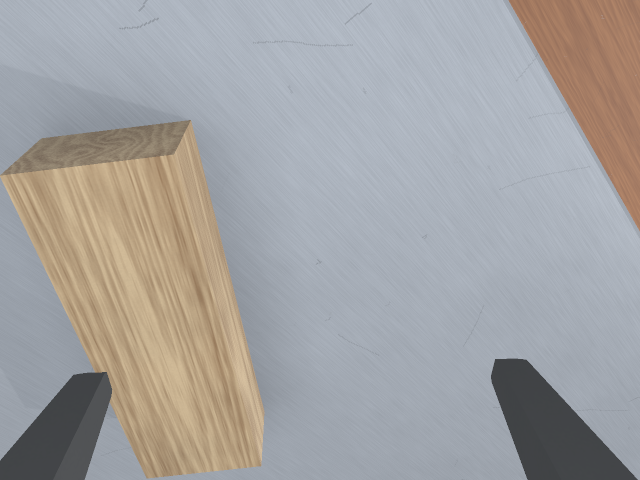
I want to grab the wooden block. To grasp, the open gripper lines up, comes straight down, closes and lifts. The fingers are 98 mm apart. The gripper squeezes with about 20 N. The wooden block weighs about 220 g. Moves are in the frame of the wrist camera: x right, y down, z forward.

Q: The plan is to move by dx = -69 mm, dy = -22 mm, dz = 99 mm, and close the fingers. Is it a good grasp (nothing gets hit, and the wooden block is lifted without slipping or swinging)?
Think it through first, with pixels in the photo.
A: Open fingertips: (43, 269) and (266, 263)
Their height above the table: 9 mm
Way in: clear.
The fingers overlap it by 26 mm from their tips.
Width at the pads: 61 mm
Once gripped, the pads press on it about 5° from head-on.
Weight: about 220 g
Center of mass: (165, 323), 26 mm horizontally from the middle of where it's gripped
The pads can hold that.
Answer: Yes.
